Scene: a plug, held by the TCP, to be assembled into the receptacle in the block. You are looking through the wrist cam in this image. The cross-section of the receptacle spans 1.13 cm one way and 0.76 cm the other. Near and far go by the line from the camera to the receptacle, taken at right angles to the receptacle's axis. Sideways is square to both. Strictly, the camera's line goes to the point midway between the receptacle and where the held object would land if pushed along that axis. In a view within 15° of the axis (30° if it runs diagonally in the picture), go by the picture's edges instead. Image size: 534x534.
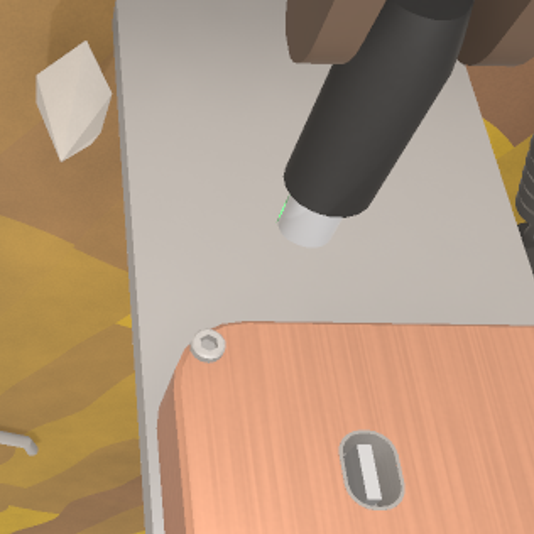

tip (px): [309, 217]
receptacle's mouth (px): [371, 469]
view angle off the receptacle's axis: 32 degrees
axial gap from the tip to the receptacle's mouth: 25 mm
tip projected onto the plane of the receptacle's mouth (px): [254, 316]

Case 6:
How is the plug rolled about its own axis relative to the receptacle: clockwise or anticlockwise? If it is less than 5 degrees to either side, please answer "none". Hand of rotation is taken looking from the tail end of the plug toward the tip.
clockwise

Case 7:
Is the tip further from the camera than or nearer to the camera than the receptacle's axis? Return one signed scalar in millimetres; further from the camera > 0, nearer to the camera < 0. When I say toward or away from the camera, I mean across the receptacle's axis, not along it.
10

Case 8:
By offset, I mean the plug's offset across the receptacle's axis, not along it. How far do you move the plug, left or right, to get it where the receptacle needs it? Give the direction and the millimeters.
27 mm right

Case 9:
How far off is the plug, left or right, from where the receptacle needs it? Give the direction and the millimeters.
27 mm left

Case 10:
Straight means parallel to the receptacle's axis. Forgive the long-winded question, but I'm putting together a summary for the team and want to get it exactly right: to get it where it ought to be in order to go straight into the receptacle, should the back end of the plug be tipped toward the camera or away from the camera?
Toward

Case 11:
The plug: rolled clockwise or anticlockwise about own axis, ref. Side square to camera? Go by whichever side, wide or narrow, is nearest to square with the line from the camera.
anticlockwise
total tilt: 2 degrees
